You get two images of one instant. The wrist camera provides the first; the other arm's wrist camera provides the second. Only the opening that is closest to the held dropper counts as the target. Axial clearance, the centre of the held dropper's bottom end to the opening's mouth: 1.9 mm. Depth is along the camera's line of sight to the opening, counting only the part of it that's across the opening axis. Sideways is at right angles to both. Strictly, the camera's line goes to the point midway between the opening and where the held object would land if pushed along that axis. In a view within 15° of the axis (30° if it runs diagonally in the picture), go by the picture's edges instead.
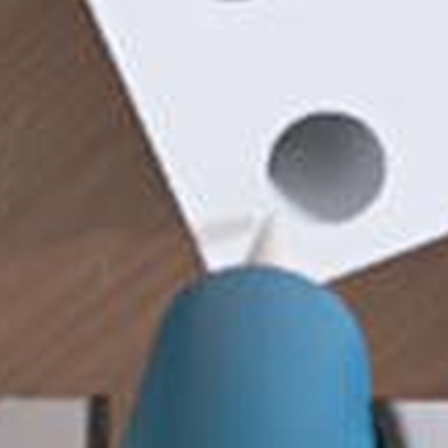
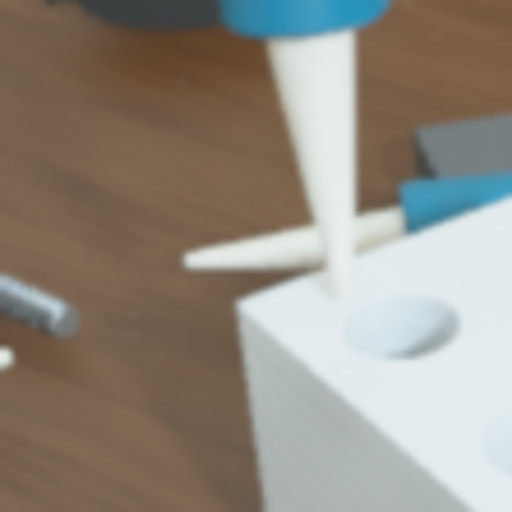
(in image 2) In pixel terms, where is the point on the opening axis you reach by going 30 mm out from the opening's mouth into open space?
[384, 126]
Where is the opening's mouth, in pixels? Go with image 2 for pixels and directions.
[402, 327]
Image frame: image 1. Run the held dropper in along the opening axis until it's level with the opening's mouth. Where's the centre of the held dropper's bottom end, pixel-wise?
[272, 217]
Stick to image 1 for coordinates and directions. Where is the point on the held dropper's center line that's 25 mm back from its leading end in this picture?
[264, 300]
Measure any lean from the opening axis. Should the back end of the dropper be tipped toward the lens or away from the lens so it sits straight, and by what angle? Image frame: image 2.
Toward the lens, 8°
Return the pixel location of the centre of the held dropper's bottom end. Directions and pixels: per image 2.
[344, 295]
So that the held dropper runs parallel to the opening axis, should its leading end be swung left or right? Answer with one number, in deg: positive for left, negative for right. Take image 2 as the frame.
1
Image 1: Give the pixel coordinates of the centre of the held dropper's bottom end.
[273, 222]
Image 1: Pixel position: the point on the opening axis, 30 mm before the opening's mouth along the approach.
[367, 252]
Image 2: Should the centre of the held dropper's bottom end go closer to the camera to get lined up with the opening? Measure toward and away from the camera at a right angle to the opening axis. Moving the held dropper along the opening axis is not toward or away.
Yes
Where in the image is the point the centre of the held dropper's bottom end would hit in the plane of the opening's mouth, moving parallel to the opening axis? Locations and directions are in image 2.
[345, 307]
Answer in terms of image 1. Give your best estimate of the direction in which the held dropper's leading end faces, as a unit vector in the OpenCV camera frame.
[0.17, -0.22, 0.96]
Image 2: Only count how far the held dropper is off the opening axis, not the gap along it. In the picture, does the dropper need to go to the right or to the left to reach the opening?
It needs to go to the right.
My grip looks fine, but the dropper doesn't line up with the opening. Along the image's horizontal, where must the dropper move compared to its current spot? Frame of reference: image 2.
To the right of it.
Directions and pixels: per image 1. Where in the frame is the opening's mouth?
[326, 168]
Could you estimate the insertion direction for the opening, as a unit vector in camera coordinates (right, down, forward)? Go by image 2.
[0.00, 0.86, 0.51]
